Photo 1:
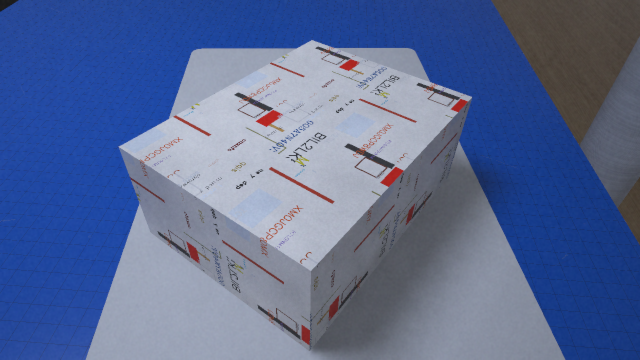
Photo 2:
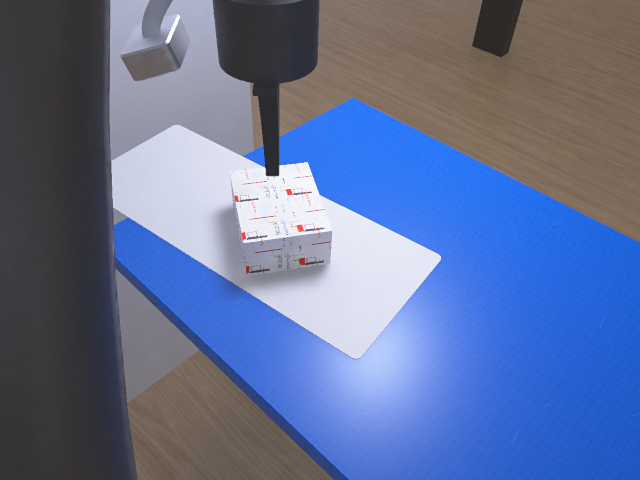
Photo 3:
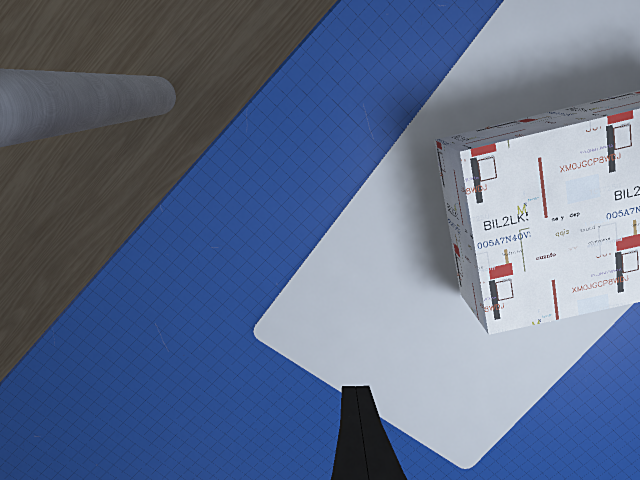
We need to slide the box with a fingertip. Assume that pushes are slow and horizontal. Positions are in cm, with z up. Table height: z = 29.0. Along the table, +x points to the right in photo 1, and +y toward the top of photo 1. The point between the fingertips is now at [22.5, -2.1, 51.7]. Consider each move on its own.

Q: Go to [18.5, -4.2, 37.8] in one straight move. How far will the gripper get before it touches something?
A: All the way

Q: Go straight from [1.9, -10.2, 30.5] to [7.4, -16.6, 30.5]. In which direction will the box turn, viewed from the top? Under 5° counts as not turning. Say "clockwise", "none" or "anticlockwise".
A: anticlockwise

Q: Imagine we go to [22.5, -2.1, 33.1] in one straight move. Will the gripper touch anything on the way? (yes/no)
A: no
